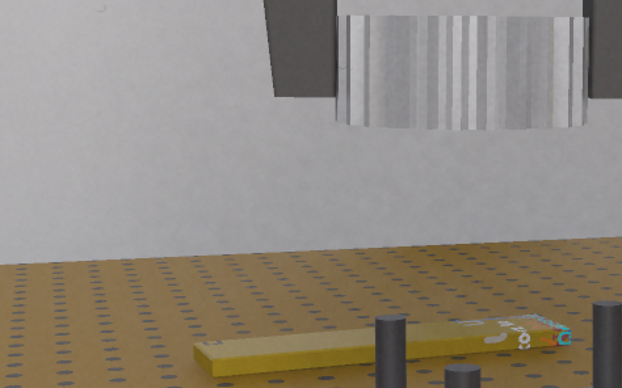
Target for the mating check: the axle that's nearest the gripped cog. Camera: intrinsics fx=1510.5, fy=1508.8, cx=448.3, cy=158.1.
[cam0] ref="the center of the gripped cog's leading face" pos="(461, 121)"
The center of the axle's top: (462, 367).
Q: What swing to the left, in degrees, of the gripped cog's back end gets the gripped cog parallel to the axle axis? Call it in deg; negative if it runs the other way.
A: 0.8
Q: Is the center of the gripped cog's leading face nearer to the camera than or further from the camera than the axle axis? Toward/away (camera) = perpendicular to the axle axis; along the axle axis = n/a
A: Further
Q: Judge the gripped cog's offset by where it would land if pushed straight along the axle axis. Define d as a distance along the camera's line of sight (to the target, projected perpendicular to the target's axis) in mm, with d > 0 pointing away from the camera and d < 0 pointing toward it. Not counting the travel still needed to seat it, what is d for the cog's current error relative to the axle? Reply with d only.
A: 2
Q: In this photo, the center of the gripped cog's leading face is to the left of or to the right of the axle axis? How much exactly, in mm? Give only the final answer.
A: 0 mm
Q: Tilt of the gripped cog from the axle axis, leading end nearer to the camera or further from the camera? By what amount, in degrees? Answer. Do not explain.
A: 0.0 deg
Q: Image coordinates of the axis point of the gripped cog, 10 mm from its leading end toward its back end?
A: (461, 49)
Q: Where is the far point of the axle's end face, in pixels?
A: (462, 363)
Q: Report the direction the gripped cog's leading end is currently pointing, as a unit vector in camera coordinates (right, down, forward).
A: [-0.01, 1.00, 0.09]
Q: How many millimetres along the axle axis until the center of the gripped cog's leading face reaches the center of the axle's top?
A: 34 mm
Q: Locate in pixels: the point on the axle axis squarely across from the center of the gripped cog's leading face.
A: (461, 122)
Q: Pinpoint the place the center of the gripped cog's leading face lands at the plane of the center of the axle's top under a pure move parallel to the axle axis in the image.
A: (462, 364)
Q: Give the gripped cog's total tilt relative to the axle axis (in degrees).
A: 0.8 deg
